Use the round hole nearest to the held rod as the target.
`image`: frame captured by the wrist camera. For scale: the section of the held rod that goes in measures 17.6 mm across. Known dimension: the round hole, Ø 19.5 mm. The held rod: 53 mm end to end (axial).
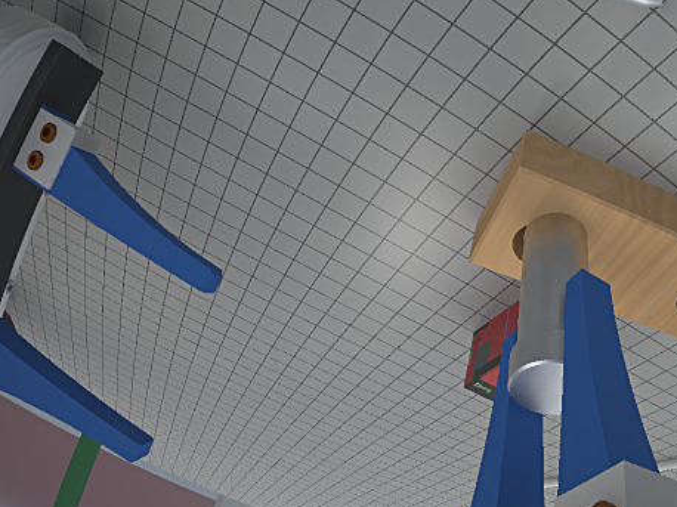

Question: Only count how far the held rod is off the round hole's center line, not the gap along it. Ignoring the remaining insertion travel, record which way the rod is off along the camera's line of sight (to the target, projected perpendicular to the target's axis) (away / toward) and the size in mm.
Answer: Toward, 6 mm

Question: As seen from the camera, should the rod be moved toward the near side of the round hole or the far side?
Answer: far

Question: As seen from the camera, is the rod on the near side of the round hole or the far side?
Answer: near

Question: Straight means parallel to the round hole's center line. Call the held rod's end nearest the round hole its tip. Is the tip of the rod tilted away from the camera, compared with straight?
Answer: Yes

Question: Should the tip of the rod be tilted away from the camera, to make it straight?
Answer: No

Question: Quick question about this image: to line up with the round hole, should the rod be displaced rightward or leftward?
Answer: It should be displaced leftward.

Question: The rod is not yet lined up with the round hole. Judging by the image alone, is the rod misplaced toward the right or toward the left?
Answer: Toward the right

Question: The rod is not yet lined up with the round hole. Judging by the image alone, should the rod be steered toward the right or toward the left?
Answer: Toward the left

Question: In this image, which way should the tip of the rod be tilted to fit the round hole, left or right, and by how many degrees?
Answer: Right, 3.1 degrees

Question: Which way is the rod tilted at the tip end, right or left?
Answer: Left
